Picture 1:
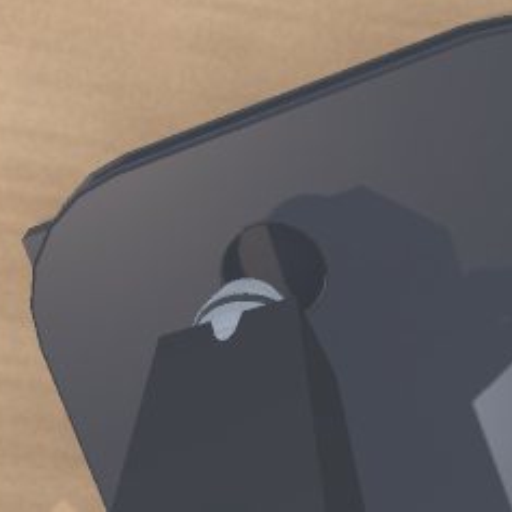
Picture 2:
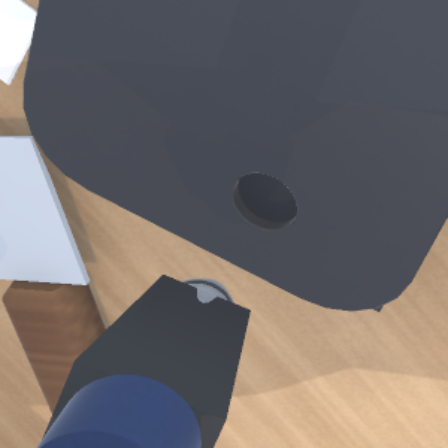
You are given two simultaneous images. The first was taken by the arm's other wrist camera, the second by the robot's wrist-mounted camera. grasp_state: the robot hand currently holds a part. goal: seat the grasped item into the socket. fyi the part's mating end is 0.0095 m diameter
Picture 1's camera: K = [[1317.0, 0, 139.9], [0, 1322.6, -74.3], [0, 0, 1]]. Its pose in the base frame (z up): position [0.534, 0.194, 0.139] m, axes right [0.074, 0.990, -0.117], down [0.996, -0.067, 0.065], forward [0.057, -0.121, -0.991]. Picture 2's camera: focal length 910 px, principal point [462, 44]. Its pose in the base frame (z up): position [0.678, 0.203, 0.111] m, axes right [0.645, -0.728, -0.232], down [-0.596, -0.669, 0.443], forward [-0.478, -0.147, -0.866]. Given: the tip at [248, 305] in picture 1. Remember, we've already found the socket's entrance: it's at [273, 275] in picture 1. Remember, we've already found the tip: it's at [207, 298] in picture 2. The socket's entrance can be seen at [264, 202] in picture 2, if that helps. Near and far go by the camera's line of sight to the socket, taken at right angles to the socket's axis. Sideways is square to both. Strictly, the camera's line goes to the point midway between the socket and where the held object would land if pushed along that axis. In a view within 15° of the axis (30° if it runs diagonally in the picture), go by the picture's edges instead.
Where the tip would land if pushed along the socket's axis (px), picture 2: [261, 220]
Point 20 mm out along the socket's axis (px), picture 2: [201, 291]
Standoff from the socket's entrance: 17.5 mm
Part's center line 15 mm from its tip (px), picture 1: [246, 436]
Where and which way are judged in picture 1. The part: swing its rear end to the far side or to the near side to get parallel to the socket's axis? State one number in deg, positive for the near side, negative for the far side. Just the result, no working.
20.3
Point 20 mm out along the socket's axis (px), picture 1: [270, 352]
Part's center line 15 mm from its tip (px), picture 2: [174, 357]
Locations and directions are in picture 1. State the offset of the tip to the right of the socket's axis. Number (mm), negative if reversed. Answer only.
-2.1
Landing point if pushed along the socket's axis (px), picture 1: [254, 244]
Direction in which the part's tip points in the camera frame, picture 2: [-0.01, -0.21, 0.98]
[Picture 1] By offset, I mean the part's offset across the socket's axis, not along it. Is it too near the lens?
Yes
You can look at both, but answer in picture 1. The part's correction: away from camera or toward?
Away from the camera.
